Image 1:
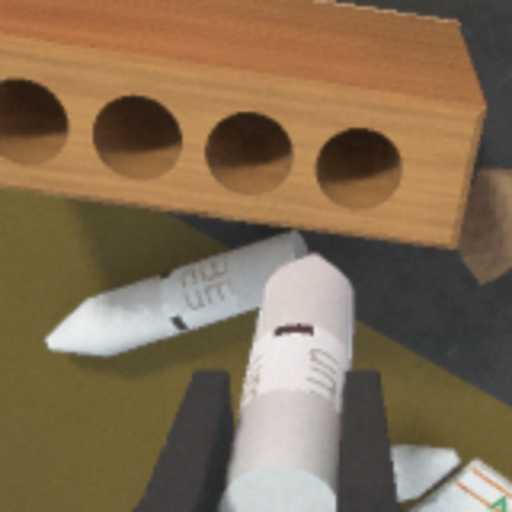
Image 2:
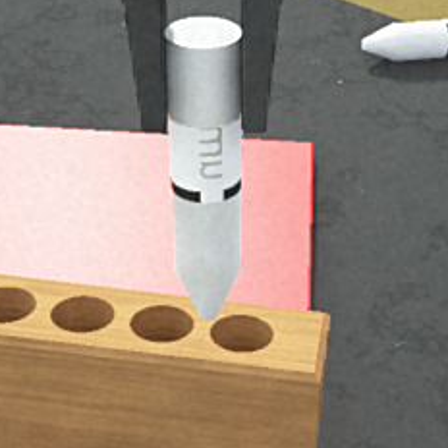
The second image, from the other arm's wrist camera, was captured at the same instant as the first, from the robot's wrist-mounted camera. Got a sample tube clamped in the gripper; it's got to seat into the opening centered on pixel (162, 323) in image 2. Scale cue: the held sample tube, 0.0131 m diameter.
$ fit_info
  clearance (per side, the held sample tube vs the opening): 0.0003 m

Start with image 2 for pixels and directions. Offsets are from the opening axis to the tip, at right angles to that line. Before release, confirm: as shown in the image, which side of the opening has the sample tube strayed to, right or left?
Right

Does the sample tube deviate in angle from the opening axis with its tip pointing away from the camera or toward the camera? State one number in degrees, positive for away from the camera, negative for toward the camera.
+0.7

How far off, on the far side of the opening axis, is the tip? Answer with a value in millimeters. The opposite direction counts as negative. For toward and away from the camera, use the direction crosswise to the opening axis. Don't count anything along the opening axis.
-13.4
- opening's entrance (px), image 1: [249, 154]
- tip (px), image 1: [314, 264]
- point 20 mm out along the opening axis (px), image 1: [240, 205]
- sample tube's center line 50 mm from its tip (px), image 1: [287, 457]
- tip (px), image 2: [209, 316]
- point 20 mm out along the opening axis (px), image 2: [162, 244]
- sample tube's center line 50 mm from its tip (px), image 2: [204, 87]
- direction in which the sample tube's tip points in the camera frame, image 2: [-0.03, 0.82, 0.57]
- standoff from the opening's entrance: 11.8 mm
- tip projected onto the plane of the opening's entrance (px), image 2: [207, 363]
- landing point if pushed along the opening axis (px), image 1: [315, 232]
